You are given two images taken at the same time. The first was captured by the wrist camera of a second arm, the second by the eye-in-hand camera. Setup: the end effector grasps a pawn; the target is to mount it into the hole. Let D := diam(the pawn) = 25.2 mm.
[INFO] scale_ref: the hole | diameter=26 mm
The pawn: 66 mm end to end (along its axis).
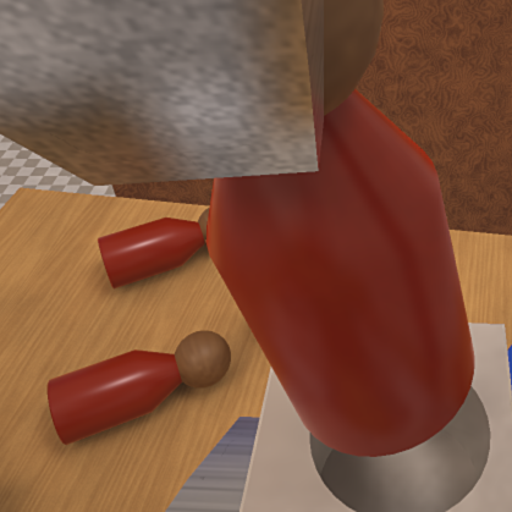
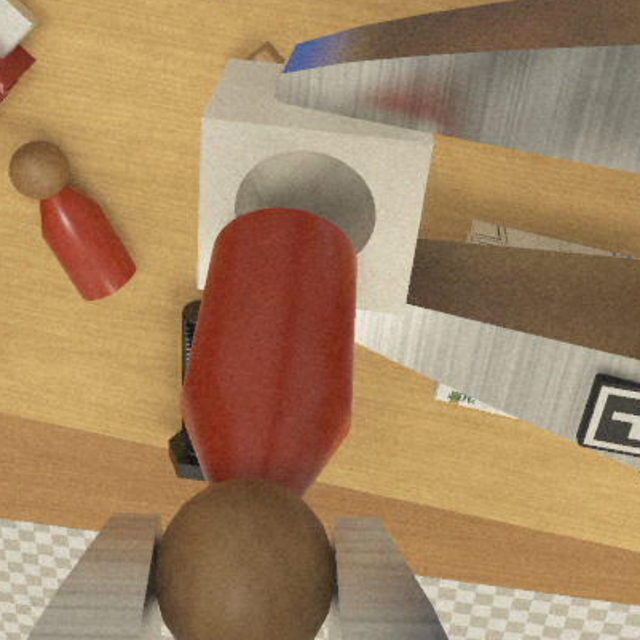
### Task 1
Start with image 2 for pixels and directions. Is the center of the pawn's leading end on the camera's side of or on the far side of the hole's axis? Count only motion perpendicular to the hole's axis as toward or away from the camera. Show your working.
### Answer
Image 2: leading end at (284, 259), hole at (304, 213)
Image 1: leading end at (382, 367), hole at (400, 428)
Let g be the gap along the axis, d the offset away from image 2's camera, and s the offset to the right in image 2
s ≈ -1.9 mm
In image 2 it looks 8.5 mm out along the axis: 0.52 g + 0.85 d + 0.01 s = 8.5
In image 1 it looks -2.6 mm across the axis (right is positive): -0.99 d - 0.1 s = -2.6
Solving: g = 11.8 mm, d = 2.8 mm
Answer: Far side
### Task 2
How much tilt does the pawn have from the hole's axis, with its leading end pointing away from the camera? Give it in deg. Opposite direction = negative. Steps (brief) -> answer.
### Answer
If it were straight, the pawn would be seen about 35° from end-on
It's seen about 46° from end-on
Its back end leans 46 - 35 = 11° away from the camera, so its leading end points towards the camera
Answer: -11
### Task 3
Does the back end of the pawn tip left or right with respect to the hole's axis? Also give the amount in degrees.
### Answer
Right, 3°
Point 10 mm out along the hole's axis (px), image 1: (401, 389)
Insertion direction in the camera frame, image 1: [-0.01, 0.78, 0.62]
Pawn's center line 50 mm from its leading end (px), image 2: (249, 535)
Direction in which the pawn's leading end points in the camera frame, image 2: [0.10, -0.65, 0.75]
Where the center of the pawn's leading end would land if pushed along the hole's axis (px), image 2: (292, 223)
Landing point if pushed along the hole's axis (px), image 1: (383, 414)
